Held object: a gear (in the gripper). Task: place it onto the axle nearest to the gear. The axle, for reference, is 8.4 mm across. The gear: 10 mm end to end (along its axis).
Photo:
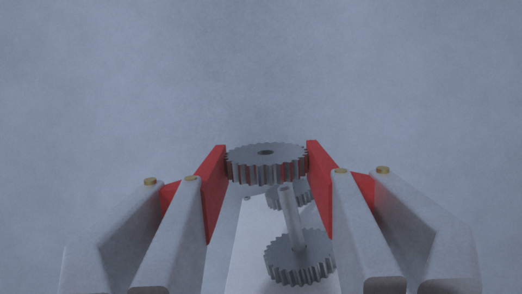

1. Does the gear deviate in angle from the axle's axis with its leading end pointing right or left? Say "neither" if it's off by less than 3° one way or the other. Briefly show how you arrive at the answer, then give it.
Leading end at (266, 170)
10 mm back along its center line: (265, 152)
If it were straight, that would be at (262, 153)
The difference has a component of 3.4 px right
At about 1.89 px/mm, that's 3.4 / 1.89 = 1.8 mm
Its back end leans asin(1.8 / 10) = 10° that way, so its leading end points left
So: left
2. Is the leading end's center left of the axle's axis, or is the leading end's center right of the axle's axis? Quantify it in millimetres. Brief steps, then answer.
Leading end at (266, 170), axle at (283, 185)
Gap along the axis ≈ 13.9 mm
Pushed straight on, it lands at (273, 193)
Its miss has a component of 12.3 px left
Scale that way ≈ 1.78 px/mm
Offset = 12.3 / 1.78 = 6.9 mm
So: left, 6.9 mm
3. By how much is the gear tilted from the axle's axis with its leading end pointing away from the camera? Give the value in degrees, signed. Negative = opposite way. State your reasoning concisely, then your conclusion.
Leading end at (266, 170)
10 mm back along its center line: (265, 152)
If it were straight, that would be at (262, 153)
The difference has a component of 0.1 px closer to the camera
At about 0.48 px/mm, that's 0.1 / 0.48 = 0.2 mm
Its back end leans asin(0.2 / 10) = 1° that way, so its leading end points farther from the camera
So: 1
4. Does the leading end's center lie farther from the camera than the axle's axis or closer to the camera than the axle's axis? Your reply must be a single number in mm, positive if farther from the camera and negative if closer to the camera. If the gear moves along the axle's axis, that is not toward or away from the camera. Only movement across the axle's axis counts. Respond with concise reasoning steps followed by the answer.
Leading end at (266, 170), axle at (283, 185)
Gap along the axis ≈ 13.9 mm
Pushed straight on, it lands at (273, 193)
Its miss has a component of 5.5 px closer to the camera
Scale that way ≈ 0.66 px/mm
Offset = 5.5 / 0.66 = 8.3 mm
So: -8.3
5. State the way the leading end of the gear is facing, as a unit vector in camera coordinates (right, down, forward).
[0.07, 0.96, 0.27]
